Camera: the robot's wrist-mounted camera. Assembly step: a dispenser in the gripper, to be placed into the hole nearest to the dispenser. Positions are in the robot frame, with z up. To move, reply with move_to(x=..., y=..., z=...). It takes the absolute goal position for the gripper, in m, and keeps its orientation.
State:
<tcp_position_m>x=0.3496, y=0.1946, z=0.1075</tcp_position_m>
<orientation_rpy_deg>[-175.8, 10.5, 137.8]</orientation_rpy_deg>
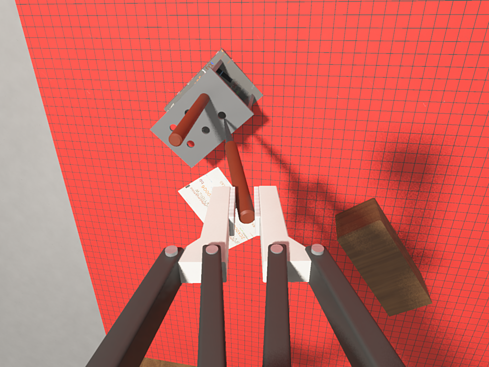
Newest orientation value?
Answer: [-175.8, 10.5, 137.8]
